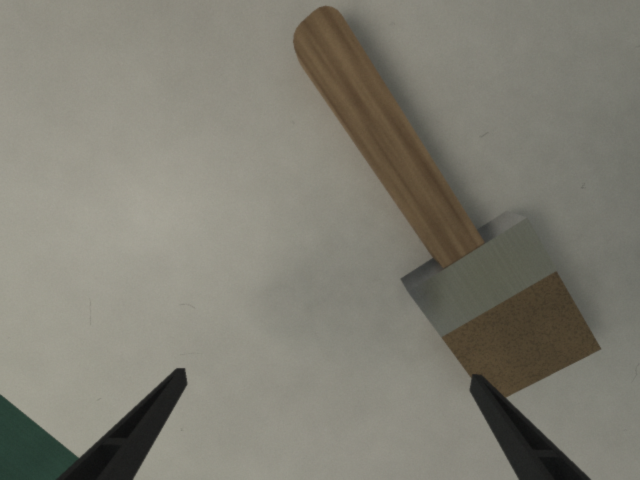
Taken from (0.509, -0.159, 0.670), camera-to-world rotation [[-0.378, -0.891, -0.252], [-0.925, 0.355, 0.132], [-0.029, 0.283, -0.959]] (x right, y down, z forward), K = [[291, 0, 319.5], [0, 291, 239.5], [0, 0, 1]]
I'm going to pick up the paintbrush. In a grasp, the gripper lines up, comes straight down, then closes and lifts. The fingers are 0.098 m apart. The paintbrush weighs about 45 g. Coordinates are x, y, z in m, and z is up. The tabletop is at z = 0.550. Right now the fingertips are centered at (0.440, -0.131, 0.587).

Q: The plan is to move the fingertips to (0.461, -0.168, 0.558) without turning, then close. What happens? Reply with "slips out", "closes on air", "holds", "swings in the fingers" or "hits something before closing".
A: hits something before closing

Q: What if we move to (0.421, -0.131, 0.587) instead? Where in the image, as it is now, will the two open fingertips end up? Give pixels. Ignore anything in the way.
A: (211, 416) and (483, 423)

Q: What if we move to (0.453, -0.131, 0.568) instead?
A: (193, 315) and (439, 319)

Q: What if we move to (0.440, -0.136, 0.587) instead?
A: (199, 371) and (485, 377)
